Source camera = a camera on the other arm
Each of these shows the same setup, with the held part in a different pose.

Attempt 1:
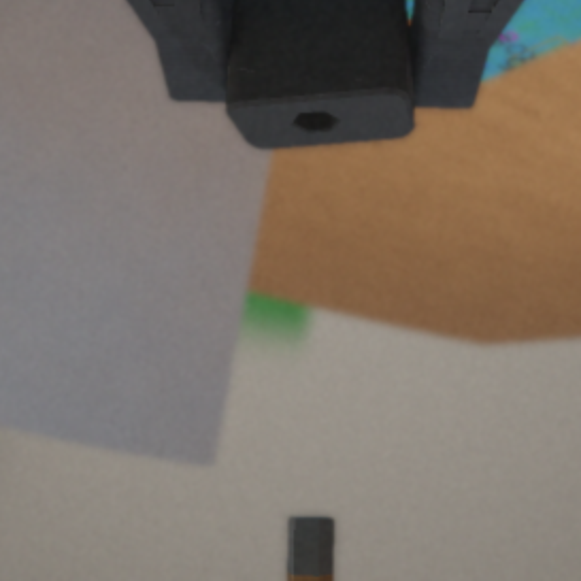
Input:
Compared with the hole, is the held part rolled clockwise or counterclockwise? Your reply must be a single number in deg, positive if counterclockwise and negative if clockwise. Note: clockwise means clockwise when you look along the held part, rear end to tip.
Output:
0
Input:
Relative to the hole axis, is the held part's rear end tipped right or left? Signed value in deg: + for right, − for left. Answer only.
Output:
0
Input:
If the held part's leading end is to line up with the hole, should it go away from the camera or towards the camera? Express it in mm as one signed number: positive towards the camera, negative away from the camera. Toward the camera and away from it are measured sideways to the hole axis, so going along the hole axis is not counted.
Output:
0.0
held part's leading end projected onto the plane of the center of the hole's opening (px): (315, 122)

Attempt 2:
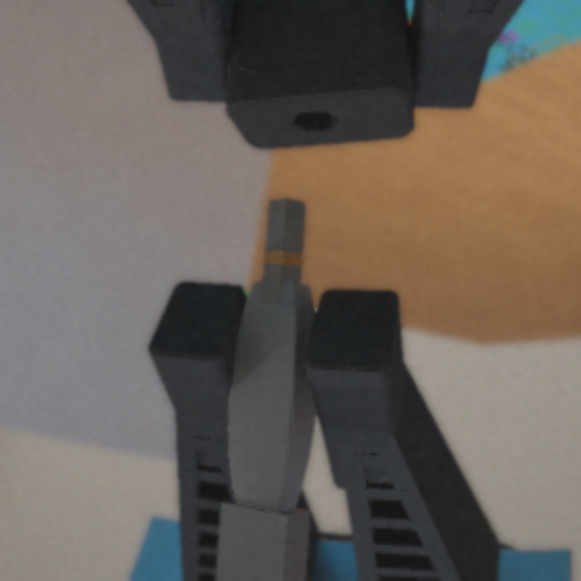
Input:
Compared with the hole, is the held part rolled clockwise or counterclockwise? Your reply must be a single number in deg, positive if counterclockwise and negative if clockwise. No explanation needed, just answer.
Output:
19
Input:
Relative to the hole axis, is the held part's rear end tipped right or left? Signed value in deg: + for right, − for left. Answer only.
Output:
-3
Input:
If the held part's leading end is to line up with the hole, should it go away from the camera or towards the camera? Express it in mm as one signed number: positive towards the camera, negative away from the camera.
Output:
0.6
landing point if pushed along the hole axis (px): (289, 123)

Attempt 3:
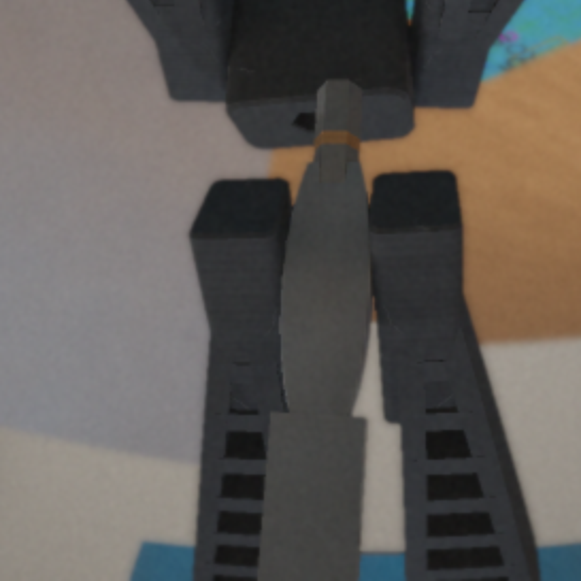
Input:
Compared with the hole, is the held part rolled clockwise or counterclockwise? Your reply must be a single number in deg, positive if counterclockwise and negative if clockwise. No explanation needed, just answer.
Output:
-4
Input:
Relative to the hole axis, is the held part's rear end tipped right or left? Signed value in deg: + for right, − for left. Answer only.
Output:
-3
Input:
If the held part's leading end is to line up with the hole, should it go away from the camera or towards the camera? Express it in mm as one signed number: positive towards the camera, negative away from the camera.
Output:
-10.6
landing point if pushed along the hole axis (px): (340, 87)

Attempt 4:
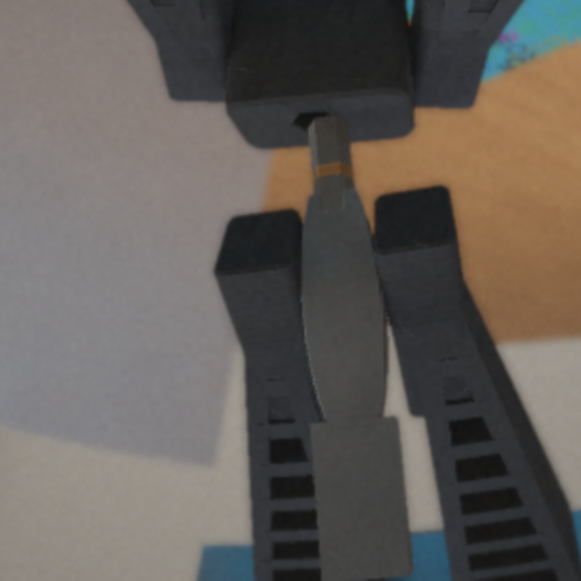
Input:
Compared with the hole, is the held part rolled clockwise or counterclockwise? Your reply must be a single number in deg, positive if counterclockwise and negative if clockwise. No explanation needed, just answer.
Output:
0
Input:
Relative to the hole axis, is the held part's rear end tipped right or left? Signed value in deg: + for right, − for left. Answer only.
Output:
5
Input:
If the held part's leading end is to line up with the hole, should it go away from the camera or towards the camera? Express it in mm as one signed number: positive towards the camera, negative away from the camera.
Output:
-0.3
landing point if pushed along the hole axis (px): (327, 121)
